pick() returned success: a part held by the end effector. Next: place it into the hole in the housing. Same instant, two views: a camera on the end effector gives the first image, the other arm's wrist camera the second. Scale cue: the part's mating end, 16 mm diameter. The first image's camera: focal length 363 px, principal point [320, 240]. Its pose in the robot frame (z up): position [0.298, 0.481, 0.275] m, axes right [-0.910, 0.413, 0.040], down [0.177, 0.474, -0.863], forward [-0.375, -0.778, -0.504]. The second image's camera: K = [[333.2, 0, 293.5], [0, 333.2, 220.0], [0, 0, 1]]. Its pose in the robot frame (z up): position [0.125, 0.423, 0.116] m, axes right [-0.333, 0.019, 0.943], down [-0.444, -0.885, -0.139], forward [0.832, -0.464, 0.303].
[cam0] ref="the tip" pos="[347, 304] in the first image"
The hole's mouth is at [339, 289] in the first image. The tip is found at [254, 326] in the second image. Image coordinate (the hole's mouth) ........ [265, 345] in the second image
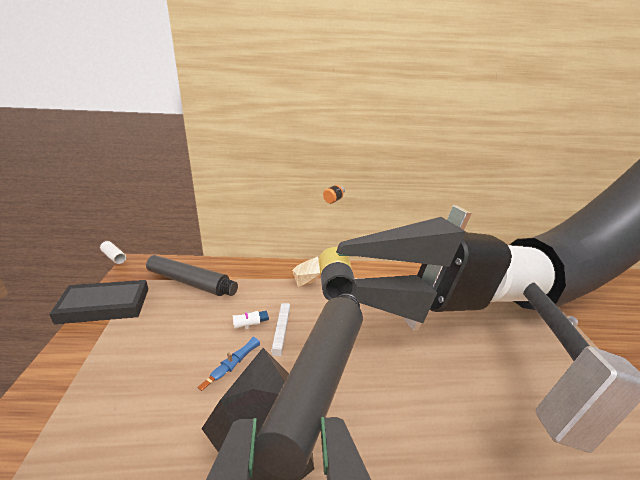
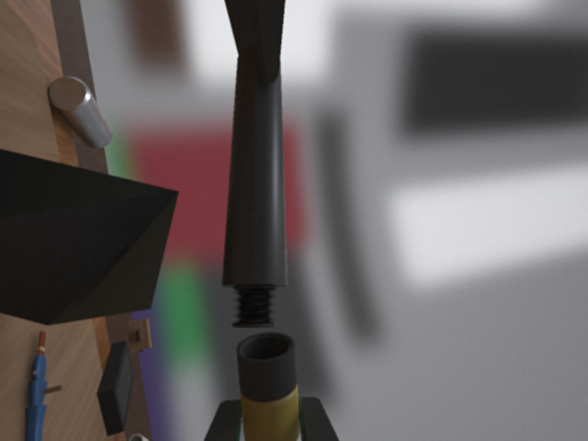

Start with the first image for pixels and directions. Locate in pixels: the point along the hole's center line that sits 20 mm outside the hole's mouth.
[343, 310]
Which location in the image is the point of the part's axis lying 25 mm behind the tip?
[337, 326]
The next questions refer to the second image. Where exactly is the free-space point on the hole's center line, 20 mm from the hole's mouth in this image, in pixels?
[261, 293]
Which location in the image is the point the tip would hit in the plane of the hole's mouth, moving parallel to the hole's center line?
[256, 353]
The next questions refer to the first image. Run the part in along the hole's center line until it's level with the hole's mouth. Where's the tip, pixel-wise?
[345, 295]
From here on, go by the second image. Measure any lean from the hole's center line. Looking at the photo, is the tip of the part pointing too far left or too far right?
It's pointing too far left.
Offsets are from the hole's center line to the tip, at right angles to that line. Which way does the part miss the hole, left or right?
left
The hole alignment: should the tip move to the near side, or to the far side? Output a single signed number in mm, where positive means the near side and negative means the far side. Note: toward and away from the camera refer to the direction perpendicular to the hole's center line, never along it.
-5
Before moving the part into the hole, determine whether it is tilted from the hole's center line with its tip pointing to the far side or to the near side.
near side
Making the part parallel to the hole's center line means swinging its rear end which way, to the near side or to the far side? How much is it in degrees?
22° to the near side
